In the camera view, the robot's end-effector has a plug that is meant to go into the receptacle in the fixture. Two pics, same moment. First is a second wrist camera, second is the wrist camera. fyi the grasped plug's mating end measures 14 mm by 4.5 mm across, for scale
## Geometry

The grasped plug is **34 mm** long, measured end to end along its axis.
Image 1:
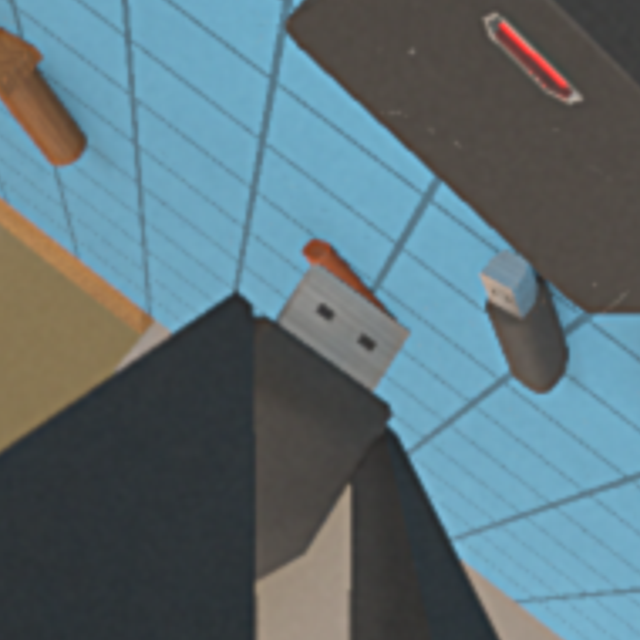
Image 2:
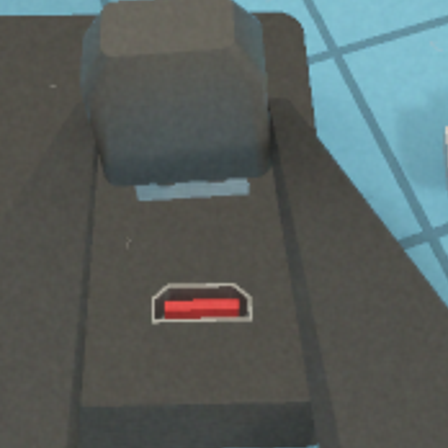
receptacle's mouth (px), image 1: (529, 59)
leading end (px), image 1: (359, 297)
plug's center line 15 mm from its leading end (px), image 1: (290, 404)
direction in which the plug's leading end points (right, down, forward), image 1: [0.54, -0.82, 0.21]
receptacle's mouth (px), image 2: (201, 302)
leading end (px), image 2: (193, 181)
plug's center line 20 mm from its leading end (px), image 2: (179, 97)
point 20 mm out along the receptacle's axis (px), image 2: (203, 242)
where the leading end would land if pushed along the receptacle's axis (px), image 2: (190, 302)
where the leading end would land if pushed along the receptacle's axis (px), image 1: (539, 69)

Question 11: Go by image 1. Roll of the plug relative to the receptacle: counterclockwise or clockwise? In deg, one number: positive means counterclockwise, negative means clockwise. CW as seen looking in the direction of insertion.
0.0

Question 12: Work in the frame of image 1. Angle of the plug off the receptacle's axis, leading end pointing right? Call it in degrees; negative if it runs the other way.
-5.2

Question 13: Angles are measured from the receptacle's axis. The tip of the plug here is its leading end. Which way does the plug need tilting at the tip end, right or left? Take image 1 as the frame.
Right

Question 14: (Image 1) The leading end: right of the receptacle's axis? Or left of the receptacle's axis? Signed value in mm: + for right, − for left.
1.6

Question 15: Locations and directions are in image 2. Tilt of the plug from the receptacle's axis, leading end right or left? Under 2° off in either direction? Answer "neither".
right

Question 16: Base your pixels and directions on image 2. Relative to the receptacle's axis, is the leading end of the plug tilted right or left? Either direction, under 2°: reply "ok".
right
